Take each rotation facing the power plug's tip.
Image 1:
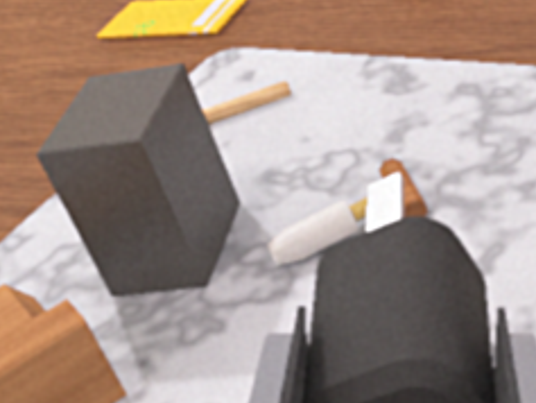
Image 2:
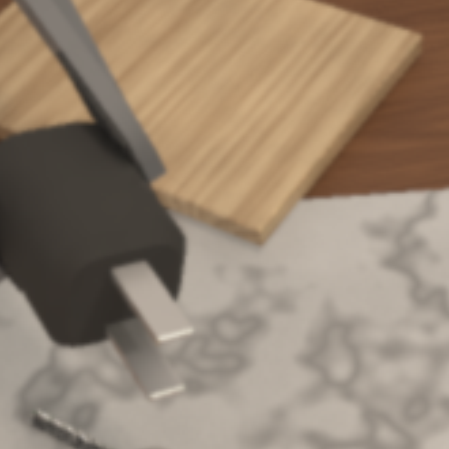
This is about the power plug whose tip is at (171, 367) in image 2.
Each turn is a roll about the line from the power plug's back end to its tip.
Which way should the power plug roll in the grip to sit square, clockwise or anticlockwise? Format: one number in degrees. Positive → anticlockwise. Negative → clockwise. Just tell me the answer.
29
